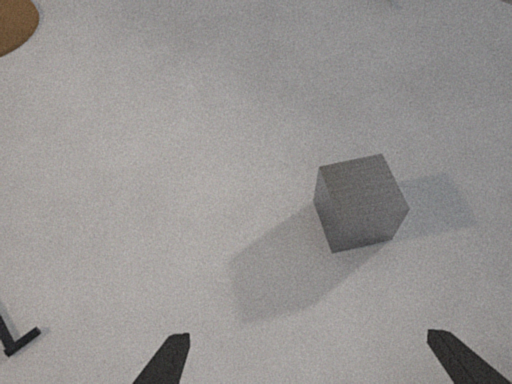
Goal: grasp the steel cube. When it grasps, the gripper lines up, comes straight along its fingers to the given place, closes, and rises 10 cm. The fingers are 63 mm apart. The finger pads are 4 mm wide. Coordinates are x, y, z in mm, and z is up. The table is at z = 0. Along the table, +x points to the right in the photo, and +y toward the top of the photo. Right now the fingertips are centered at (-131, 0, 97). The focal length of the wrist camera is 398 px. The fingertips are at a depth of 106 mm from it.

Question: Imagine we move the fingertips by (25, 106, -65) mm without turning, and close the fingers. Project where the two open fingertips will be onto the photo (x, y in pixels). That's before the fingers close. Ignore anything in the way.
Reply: (272, 161) and (389, 158)

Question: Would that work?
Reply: No.

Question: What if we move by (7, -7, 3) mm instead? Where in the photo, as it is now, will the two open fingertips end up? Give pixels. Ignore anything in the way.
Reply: (213, 366) and (465, 363)

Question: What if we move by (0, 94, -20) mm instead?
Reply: (217, 124) and (361, 120)

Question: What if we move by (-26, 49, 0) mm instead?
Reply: (125, 188) and (312, 184)

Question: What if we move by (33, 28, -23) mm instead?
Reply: (302, 270) and (482, 267)

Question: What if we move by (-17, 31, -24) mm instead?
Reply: (164, 264) and (337, 260)

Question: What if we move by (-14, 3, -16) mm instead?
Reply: (156, 341) and (361, 338)

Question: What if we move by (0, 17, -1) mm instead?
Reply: (196, 278) and (411, 274)
